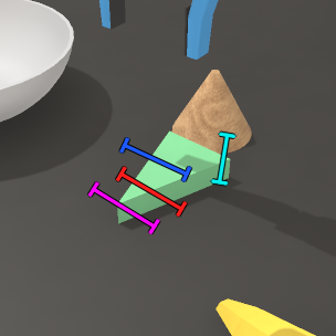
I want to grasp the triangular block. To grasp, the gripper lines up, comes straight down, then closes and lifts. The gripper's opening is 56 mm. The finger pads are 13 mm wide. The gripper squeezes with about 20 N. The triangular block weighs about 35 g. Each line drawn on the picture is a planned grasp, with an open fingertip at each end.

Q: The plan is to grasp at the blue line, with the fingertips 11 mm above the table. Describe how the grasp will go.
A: A finger hits the triangular block on the way in.
